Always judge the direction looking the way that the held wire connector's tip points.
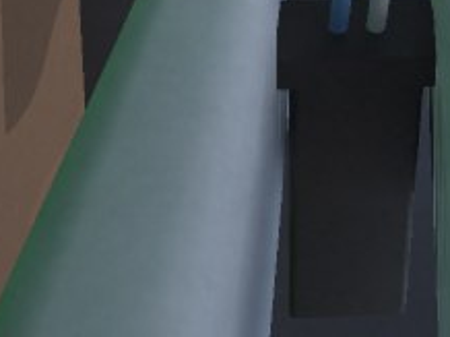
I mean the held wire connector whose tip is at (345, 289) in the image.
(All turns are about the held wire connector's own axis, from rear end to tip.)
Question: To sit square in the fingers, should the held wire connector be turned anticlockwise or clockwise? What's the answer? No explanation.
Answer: Clockwise
